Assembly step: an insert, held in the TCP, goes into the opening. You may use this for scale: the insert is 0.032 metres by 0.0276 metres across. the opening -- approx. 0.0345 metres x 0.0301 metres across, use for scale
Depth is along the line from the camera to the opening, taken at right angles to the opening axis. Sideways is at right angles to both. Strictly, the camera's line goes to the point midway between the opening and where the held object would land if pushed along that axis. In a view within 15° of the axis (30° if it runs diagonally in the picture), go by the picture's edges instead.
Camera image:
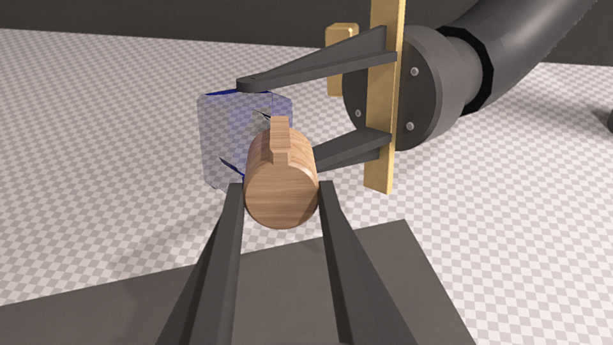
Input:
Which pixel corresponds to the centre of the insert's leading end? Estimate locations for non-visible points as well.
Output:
[280, 156]

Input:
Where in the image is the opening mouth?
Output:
[263, 149]

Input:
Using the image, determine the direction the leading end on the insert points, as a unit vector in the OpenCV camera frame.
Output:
[-0.07, -0.41, 0.91]

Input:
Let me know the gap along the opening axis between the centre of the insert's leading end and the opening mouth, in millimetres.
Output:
17 mm

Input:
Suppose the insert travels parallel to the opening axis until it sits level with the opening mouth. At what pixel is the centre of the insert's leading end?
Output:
[259, 145]

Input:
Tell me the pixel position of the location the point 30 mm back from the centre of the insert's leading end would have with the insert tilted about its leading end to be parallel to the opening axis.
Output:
[325, 179]

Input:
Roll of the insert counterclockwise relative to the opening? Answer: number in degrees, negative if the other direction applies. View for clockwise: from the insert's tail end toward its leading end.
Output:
0.0

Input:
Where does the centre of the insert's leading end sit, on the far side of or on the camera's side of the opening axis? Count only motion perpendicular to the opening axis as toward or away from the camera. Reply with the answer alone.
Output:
Camera's side

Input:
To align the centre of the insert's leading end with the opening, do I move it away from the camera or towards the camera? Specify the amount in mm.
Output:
Away, 3 mm

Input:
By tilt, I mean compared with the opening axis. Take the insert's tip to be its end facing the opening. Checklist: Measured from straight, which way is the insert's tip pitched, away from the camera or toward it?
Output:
The tip is pitched 28.5° away from the camera.

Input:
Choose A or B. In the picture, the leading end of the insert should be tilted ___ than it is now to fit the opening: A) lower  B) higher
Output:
A

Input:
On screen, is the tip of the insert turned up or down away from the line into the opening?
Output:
up

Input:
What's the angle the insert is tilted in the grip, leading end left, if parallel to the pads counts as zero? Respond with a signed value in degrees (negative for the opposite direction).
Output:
0.0
